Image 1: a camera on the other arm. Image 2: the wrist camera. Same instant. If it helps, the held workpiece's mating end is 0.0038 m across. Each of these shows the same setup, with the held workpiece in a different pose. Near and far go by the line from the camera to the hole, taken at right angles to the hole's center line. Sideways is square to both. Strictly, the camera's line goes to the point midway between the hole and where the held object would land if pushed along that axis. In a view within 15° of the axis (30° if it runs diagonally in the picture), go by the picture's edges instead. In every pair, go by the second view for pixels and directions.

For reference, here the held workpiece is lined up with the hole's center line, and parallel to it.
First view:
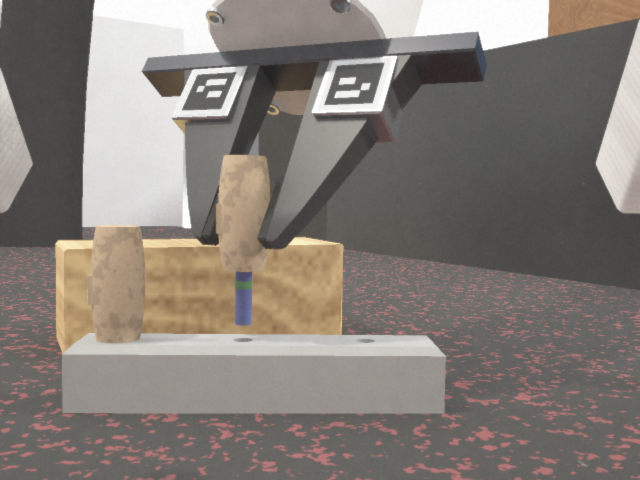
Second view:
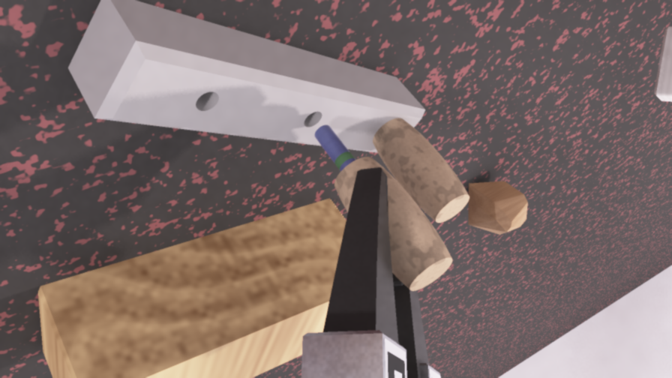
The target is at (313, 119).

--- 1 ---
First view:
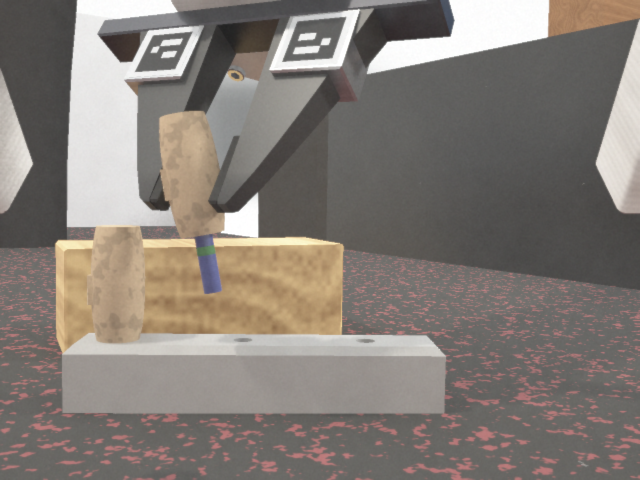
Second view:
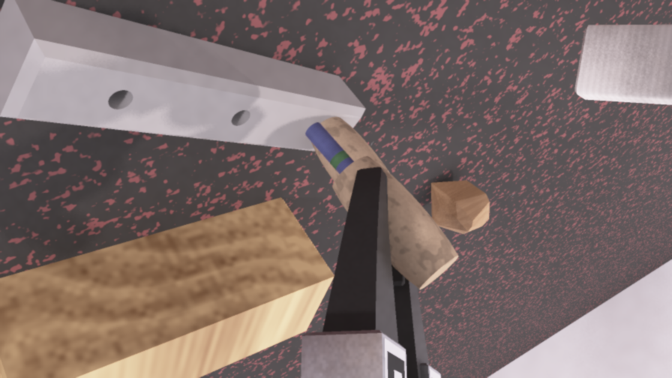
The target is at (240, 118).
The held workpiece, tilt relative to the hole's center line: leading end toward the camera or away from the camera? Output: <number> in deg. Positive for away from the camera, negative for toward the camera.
-9
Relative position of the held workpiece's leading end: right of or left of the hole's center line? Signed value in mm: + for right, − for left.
10.6
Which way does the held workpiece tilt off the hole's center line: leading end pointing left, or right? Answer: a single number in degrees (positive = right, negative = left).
-4
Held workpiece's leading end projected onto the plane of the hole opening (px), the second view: (283, 89)
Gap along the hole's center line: 12.2 mm

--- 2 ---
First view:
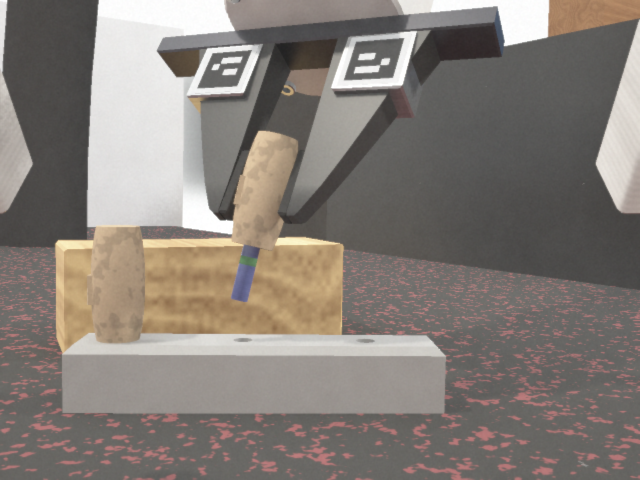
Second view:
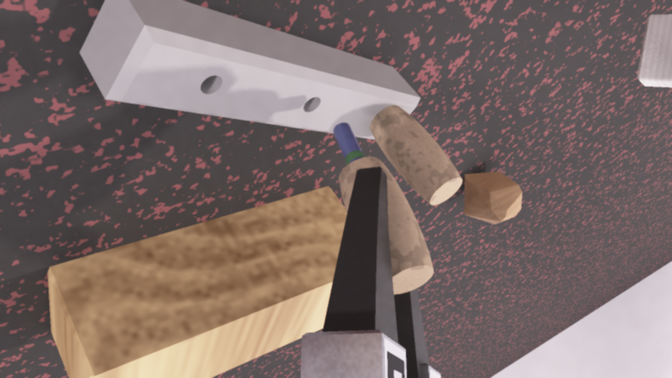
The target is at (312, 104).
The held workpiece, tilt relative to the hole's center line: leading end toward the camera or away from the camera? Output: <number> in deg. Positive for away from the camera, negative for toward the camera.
9
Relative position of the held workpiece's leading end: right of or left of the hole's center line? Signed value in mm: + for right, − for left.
1.8
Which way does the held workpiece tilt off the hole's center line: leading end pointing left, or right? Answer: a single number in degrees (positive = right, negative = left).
11
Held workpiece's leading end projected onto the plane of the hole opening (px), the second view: (318, 99)
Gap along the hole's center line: 9.3 mm

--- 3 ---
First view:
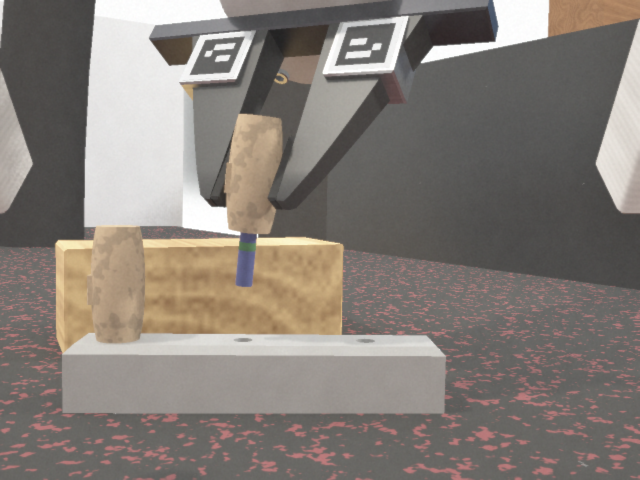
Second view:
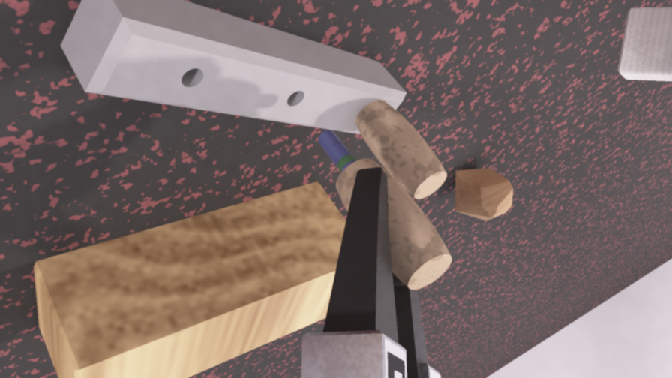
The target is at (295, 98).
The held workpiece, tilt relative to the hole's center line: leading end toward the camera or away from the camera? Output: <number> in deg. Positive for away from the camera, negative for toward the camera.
6
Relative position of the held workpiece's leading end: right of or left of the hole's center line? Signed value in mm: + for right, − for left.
0.1
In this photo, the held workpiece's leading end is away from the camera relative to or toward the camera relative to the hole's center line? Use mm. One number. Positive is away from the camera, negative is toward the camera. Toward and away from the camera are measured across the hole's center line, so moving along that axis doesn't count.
-0.1
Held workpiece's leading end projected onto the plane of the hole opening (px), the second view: (296, 98)
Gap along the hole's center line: 12.5 mm

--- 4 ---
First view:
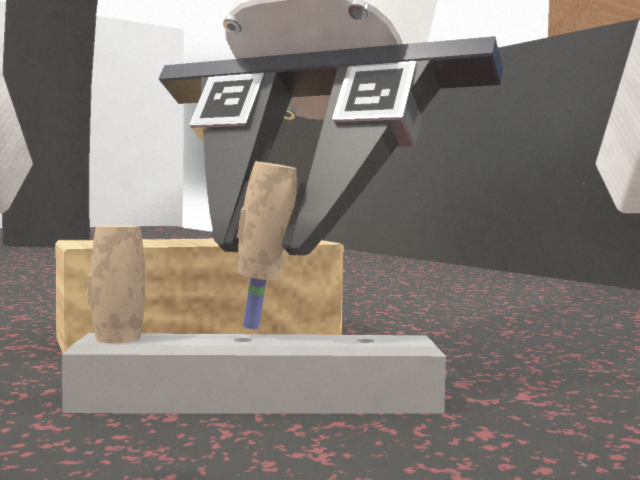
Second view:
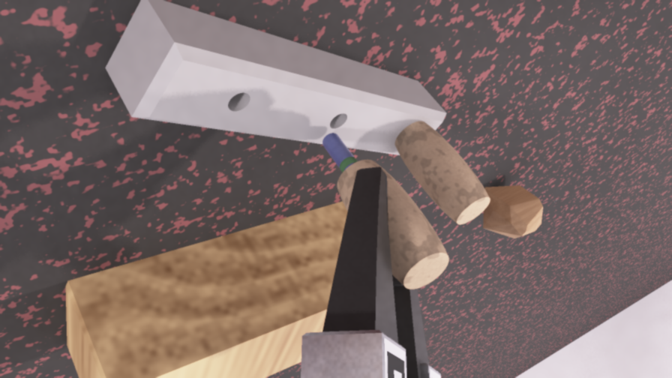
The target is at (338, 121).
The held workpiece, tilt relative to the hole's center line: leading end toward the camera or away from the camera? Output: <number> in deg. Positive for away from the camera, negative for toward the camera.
9
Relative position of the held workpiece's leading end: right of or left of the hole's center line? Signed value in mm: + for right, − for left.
-3.8
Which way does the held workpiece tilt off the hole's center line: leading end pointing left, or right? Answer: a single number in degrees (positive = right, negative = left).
0
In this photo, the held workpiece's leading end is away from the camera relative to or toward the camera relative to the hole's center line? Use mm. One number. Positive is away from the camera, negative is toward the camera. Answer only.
0.2
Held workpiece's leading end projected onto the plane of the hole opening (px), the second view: (324, 132)
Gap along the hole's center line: 2.3 mm

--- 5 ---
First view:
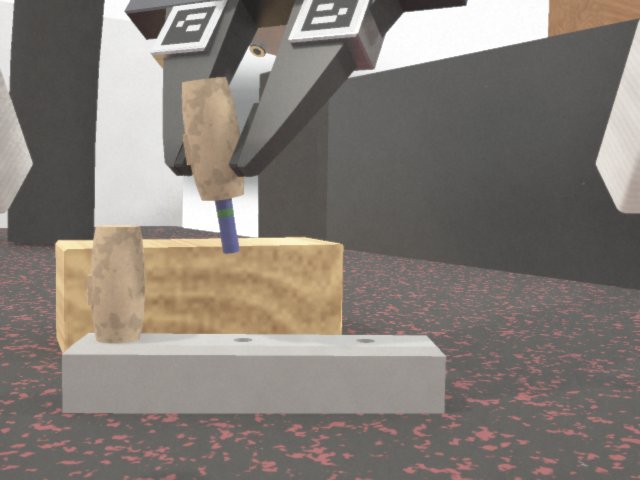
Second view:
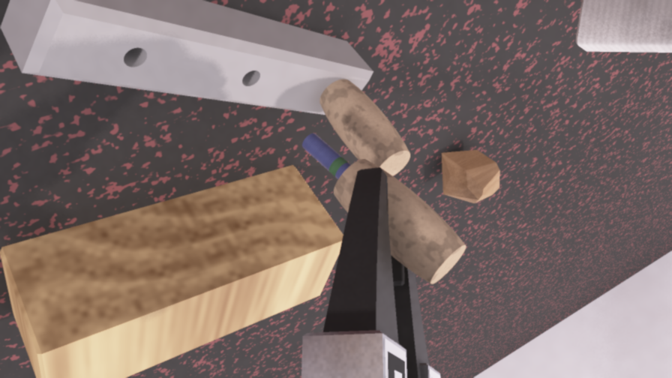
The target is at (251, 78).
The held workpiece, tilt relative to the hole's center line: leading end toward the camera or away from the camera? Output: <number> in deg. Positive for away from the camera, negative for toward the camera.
-4
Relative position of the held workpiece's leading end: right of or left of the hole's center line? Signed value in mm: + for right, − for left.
2.0
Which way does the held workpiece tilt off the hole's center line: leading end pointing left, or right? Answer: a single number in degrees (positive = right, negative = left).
-10
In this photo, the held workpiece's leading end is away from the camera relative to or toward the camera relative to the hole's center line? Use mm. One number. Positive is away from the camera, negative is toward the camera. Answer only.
2.0
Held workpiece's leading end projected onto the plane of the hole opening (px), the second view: (262, 77)
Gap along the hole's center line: 20.1 mm
